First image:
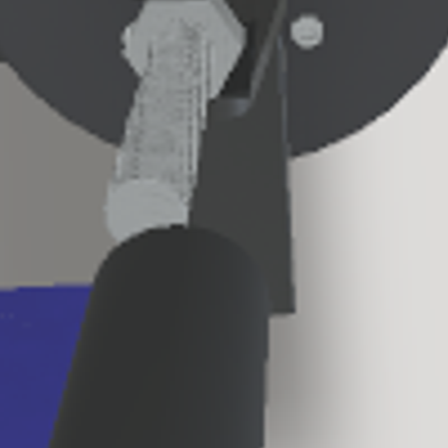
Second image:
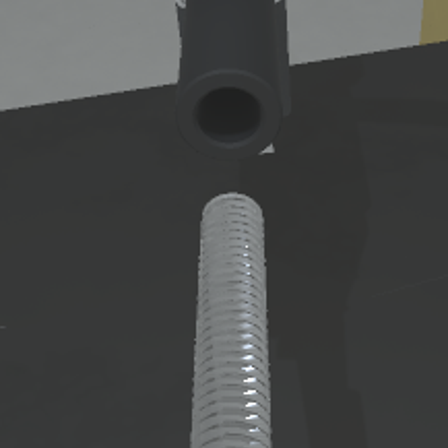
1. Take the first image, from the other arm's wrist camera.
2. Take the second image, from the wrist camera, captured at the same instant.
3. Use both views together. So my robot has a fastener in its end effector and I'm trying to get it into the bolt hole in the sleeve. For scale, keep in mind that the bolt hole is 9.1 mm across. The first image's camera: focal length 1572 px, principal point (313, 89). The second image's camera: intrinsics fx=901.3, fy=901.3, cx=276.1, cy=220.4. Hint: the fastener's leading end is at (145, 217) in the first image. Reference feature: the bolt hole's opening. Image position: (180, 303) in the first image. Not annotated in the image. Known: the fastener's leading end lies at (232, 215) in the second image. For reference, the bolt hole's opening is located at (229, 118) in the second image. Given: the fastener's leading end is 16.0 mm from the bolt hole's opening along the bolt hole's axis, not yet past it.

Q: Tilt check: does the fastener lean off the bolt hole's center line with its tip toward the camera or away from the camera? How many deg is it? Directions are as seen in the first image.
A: 0 deg

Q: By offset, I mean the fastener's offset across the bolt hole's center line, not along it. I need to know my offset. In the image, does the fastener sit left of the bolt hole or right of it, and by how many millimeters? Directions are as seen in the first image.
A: Left of it, 4.5 mm

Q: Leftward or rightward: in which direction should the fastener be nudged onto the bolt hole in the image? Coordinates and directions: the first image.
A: Rightward
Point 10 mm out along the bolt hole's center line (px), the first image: (189, 248)
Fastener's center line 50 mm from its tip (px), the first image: (185, 37)
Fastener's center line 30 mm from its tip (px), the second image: (231, 399)
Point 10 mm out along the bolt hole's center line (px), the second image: (228, 159)
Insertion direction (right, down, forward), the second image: [-0.03, -0.63, 0.78]
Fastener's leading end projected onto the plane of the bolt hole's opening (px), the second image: (232, 145)
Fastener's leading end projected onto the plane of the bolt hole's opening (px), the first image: (126, 301)

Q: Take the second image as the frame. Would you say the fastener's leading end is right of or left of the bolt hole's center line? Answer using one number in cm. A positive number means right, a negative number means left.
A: 0.05
